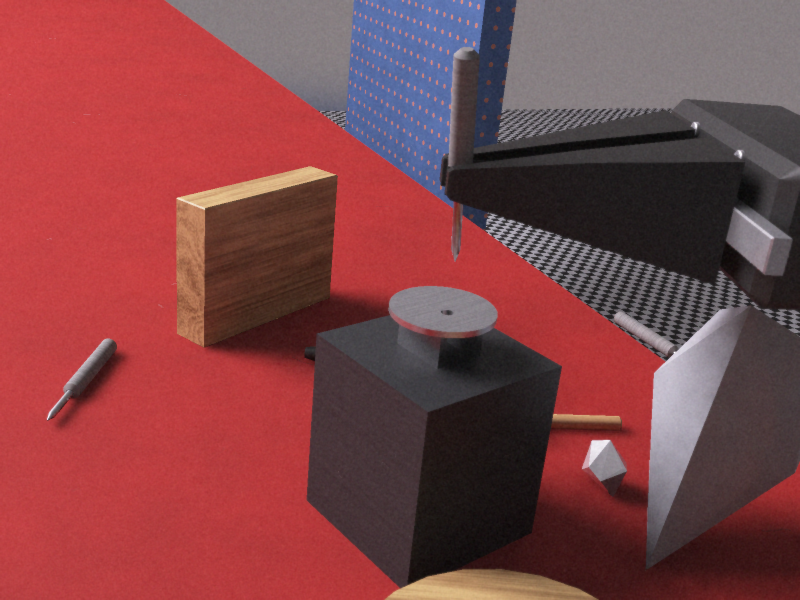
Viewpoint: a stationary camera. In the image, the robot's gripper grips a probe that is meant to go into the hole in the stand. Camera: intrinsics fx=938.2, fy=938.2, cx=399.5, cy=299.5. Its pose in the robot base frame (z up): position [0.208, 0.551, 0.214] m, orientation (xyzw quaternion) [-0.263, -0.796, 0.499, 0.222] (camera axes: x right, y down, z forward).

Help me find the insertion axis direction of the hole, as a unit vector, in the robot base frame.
[0.00, 0.00, -1.00]
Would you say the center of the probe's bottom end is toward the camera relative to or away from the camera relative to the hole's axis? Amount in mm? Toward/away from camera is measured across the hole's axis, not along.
0.3 mm toward
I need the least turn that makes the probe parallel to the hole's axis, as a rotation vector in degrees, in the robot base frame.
[5, -10, 0]
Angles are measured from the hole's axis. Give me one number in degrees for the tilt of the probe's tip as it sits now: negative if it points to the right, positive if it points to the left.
-3°
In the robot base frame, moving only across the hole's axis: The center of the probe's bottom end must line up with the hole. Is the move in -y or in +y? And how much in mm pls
0.5 mm -y
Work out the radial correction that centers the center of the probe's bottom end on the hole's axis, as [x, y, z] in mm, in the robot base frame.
[0.1, -0.5, 0.0]
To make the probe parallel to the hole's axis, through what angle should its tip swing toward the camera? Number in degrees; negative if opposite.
10
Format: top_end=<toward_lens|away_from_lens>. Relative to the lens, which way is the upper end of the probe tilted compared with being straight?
top_end=toward_lens
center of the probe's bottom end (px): (455, 261)
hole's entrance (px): (447, 312)
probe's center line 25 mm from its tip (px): (459, 191)
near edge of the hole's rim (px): (447, 315)
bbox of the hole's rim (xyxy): [441, 309, 453, 315]
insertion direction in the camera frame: [-0.09, 0.91, 0.40]
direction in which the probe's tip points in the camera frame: [-0.01, 0.83, 0.56]
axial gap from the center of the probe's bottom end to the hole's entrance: 18.6 mm
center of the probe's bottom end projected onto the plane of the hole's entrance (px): (448, 313)
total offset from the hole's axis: 0.6 mm
